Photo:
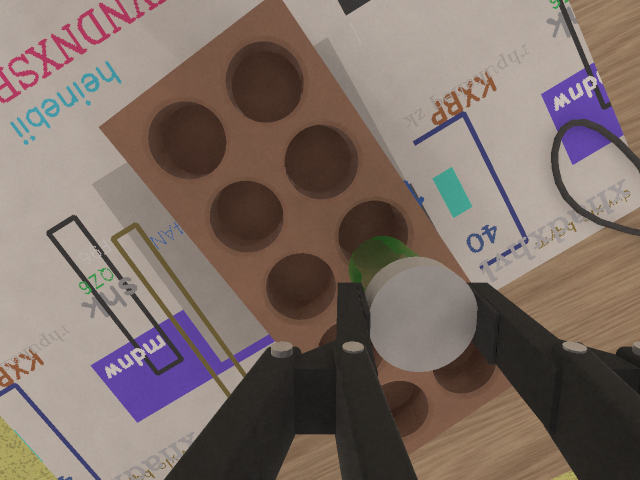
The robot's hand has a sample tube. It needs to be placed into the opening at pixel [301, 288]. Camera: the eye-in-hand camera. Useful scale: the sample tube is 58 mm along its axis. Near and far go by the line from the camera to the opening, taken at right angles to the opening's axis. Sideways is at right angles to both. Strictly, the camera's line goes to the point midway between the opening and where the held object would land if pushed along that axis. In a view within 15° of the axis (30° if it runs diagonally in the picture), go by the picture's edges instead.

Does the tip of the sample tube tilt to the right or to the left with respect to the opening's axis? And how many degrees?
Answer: left, 0.9°
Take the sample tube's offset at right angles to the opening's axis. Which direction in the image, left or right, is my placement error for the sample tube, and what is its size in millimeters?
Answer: Right, 35.2 mm
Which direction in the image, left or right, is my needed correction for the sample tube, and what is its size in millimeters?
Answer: Left, 35.2 mm
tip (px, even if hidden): (380, 267)
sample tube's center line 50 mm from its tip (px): (415, 310)
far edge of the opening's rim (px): (314, 318)
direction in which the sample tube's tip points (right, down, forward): [-0.09, -0.19, 0.98]
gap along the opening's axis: 12.4 mm
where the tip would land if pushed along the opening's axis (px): (374, 259)
